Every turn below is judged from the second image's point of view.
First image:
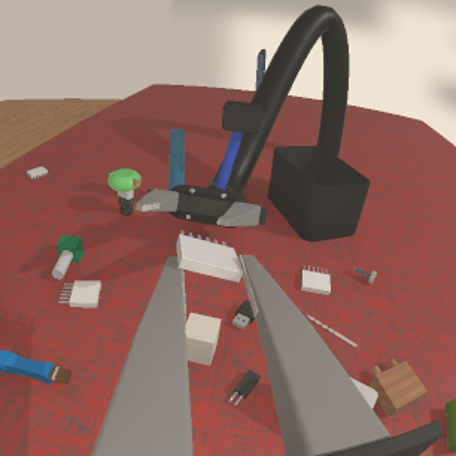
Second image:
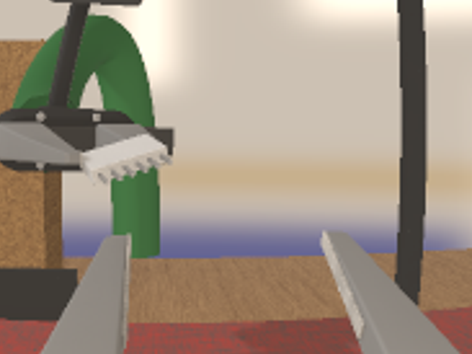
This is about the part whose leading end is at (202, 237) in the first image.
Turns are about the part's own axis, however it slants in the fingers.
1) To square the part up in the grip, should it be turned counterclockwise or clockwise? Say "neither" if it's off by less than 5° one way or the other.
clockwise
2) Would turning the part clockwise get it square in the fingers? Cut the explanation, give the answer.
yes
